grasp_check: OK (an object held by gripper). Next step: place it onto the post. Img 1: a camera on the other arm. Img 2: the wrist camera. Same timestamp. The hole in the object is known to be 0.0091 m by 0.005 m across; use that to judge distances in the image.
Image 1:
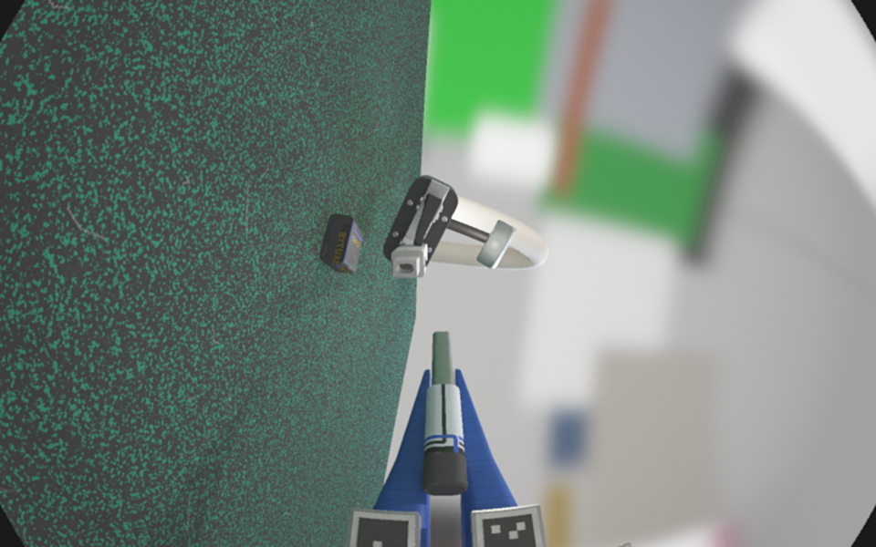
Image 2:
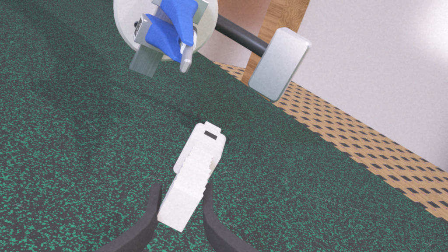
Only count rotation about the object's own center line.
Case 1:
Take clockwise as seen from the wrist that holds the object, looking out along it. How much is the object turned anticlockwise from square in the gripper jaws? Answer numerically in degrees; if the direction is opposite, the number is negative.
-27
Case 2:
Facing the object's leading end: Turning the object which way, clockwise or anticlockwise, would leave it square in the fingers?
Clockwise
